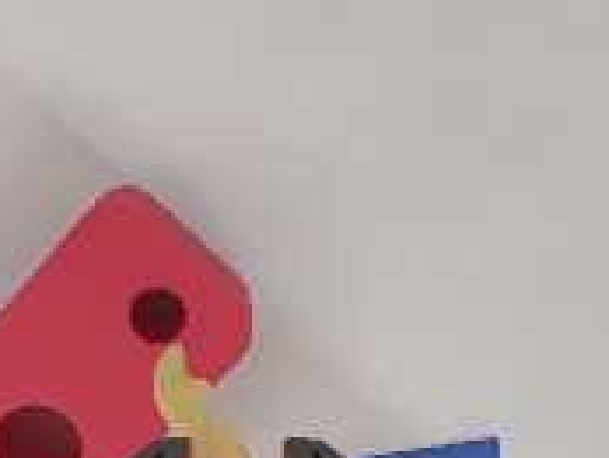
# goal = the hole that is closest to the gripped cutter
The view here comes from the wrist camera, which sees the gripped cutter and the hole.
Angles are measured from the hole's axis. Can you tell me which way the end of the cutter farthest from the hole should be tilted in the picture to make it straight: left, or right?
Left
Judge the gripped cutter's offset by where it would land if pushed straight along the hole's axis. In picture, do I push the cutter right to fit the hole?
No
